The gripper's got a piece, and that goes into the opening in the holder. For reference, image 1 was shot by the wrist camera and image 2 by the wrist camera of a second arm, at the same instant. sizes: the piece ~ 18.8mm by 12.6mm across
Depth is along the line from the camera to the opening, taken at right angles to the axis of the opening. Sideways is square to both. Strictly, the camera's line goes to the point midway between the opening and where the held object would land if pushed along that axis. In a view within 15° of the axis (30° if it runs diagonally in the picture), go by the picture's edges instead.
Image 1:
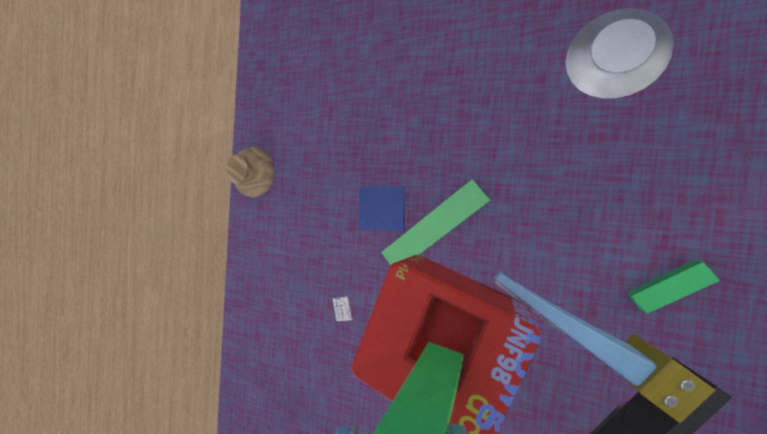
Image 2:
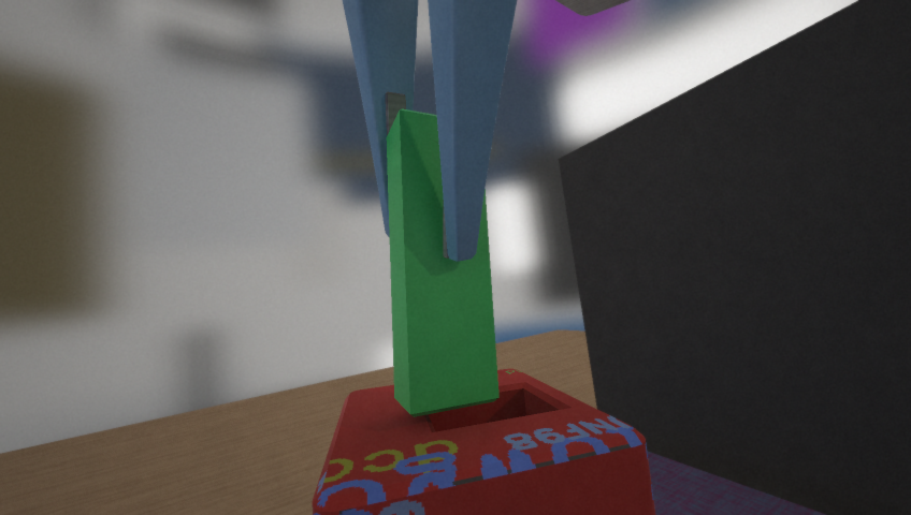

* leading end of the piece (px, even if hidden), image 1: (441, 372)
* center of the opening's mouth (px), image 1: (444, 340)
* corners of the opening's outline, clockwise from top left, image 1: (431, 295), (485, 322), (456, 387), (406, 357)
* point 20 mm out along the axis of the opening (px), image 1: (433, 365)
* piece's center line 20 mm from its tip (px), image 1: (429, 402)
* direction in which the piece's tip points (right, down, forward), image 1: [0.36, 0.06, 0.93]
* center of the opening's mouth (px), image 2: (487, 402)
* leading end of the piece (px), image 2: (445, 402)
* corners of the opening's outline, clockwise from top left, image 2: (423, 399), (523, 383), (563, 406), (437, 429)
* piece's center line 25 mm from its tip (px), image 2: (439, 283)
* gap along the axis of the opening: 3 mm
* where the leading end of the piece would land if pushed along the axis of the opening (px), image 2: (446, 414)
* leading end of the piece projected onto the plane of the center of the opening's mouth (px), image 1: (442, 369)
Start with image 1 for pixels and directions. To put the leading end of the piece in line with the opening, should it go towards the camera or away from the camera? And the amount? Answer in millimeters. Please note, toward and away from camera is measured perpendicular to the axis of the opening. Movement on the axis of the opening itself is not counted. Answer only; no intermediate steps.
10 mm towards
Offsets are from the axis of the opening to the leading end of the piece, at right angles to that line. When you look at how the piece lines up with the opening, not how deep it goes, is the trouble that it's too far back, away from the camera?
Yes
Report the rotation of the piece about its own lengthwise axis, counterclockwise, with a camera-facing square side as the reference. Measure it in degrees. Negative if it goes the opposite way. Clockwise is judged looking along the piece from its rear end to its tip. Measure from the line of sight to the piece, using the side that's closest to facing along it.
9
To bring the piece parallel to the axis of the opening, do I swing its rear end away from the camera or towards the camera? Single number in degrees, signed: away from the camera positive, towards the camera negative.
2
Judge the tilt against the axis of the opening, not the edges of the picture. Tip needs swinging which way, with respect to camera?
Toward the camera.
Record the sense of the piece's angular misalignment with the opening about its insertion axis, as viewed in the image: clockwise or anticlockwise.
anticlockwise
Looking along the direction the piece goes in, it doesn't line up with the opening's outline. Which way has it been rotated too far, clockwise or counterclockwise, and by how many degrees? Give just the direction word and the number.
counterclockwise 10
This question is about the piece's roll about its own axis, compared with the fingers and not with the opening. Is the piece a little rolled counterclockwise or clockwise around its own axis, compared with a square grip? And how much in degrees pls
14 degrees clockwise
